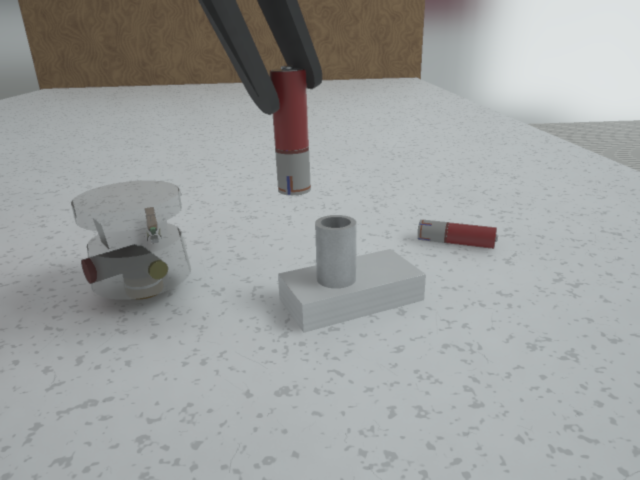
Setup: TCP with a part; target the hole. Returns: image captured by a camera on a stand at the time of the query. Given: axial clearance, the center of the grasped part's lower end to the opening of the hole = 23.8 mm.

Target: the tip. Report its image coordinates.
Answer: (294, 190)

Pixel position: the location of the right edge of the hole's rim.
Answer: (350, 221)

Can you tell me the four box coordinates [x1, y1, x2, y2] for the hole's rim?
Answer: [320, 216, 350, 227]

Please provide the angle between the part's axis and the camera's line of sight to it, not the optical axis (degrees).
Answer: 72

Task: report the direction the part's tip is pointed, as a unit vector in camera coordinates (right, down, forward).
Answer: [0.03, 0.91, 0.41]

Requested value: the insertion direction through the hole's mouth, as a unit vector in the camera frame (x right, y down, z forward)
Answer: [0.02, 0.92, 0.40]

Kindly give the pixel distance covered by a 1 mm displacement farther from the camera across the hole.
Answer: 0.8

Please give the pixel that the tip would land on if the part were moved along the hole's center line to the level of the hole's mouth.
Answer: (296, 240)

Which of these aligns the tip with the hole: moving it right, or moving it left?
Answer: right

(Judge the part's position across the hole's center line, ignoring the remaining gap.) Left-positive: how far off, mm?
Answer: 18.6 mm

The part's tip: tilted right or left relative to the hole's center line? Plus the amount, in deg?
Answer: 1° right

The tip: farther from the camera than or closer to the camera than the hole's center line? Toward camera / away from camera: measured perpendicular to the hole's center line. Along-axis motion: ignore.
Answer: closer
